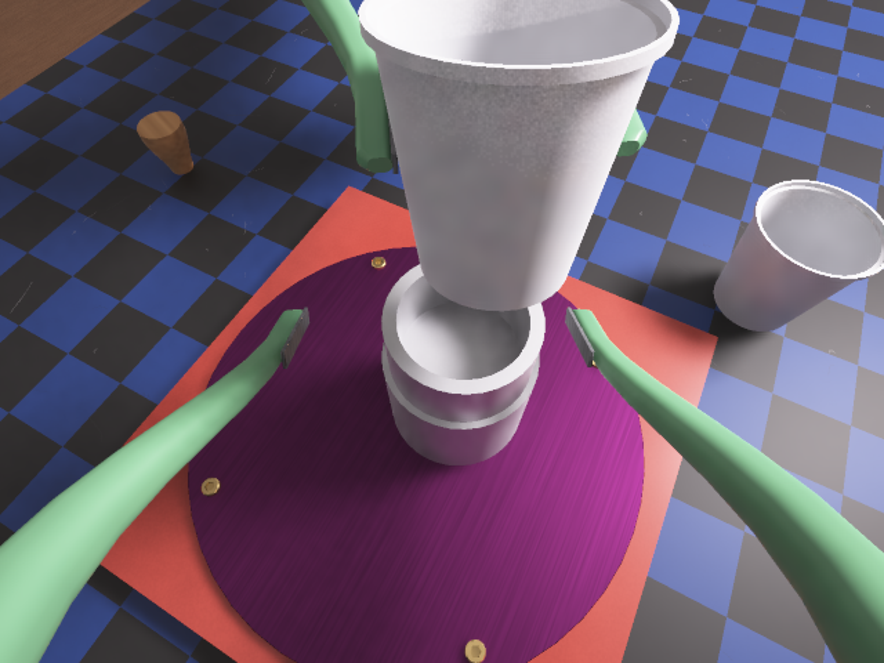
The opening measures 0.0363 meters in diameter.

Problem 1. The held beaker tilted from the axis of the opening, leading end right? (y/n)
Yes

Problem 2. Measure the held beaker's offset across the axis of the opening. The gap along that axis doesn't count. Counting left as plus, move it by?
5.7 mm

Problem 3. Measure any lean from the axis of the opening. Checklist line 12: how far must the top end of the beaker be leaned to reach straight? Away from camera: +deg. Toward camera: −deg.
-12°

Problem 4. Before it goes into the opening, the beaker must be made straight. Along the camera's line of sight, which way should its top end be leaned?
Toward the camera

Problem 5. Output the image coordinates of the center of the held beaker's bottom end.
(493, 258)

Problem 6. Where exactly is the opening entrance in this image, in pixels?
(463, 318)

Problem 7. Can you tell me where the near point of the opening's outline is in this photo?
(455, 379)

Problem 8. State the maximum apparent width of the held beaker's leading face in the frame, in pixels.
148 px

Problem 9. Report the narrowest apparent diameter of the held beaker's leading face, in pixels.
96 px

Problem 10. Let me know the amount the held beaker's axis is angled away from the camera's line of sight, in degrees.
50°

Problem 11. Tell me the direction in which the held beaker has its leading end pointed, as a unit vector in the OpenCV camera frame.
[0.01, 0.67, 0.75]

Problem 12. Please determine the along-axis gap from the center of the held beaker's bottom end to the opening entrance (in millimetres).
27.3 mm

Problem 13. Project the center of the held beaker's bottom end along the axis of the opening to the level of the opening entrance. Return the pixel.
(484, 321)
